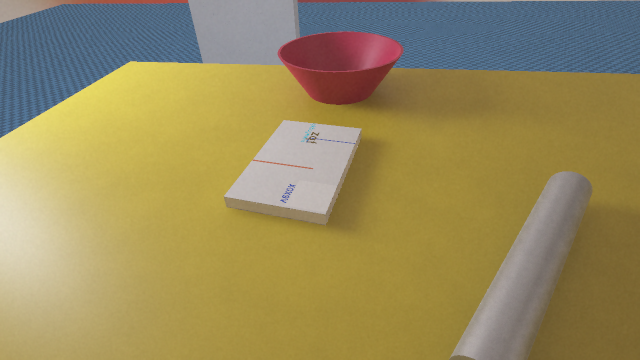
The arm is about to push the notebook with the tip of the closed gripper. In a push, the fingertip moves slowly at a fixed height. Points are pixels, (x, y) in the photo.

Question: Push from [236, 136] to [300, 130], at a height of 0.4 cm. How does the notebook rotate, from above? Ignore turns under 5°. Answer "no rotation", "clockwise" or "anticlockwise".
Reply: clockwise
